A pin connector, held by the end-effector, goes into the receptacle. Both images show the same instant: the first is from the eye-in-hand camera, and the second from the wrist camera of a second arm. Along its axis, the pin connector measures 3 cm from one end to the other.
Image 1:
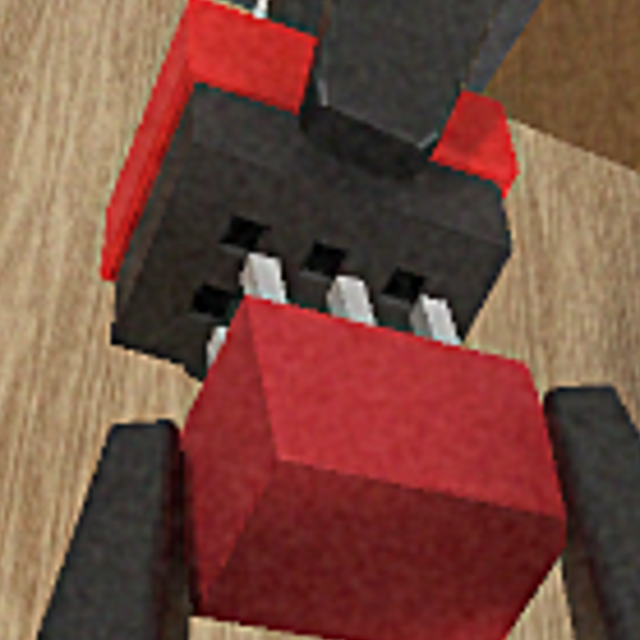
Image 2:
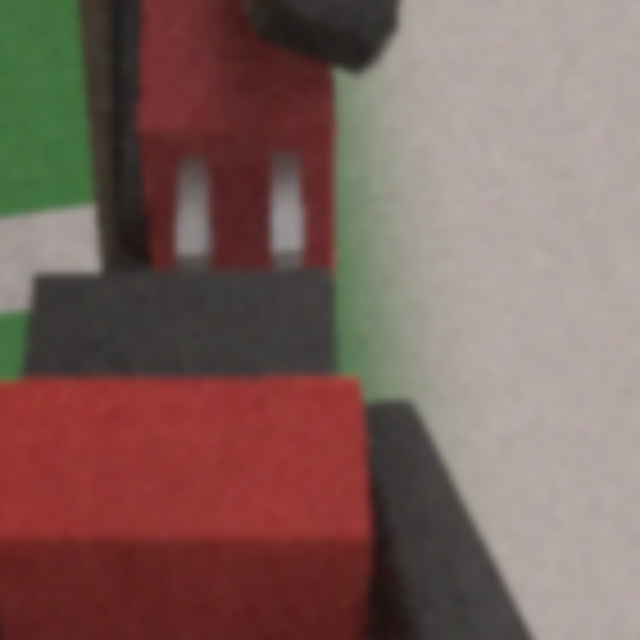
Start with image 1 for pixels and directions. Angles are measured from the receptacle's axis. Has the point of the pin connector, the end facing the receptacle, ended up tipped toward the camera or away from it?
Toward the camera
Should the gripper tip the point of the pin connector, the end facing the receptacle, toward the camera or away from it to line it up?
Away from it
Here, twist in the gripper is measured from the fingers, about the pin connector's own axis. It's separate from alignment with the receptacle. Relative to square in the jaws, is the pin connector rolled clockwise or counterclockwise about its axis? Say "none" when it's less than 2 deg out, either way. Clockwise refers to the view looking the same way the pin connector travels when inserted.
Clockwise
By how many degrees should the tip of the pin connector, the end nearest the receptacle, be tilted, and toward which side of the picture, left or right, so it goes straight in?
6.8° to the right
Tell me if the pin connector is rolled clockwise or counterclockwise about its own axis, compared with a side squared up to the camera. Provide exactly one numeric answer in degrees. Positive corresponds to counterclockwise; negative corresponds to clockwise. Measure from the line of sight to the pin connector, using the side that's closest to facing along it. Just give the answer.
-34.2
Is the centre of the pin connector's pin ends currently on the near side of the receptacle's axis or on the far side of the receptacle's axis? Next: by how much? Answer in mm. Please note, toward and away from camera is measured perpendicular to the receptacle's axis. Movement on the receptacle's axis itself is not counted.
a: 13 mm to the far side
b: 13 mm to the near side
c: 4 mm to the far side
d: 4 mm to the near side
d
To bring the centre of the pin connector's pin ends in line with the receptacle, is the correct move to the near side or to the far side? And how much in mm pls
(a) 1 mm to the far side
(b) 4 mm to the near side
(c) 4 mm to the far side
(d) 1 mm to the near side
c
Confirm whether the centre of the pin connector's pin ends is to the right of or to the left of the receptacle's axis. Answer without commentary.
Right
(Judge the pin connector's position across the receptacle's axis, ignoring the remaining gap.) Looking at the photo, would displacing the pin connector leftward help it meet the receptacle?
Yes
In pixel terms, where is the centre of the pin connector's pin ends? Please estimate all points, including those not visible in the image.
(326, 324)
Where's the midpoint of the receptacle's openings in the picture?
(308, 297)
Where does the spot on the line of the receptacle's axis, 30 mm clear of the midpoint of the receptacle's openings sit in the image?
(318, 508)
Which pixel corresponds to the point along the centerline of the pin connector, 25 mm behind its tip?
(377, 525)
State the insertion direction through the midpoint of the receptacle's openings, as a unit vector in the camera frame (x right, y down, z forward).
[-0.02, -0.57, 0.82]
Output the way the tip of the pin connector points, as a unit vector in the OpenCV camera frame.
[-0.14, -0.62, 0.78]
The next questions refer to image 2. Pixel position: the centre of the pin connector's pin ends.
(243, 317)
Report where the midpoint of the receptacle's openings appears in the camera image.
(191, 403)
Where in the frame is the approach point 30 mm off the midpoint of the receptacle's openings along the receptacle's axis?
(199, 166)
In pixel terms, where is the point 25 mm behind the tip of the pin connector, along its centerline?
(241, 107)
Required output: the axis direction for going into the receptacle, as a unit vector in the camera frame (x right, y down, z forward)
[-0.05, 0.71, -0.71]
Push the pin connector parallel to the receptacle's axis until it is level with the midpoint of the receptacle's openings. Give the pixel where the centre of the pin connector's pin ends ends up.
(242, 405)
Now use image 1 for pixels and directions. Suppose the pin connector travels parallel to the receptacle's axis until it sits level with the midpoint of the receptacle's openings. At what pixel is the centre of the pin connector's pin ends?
(322, 260)
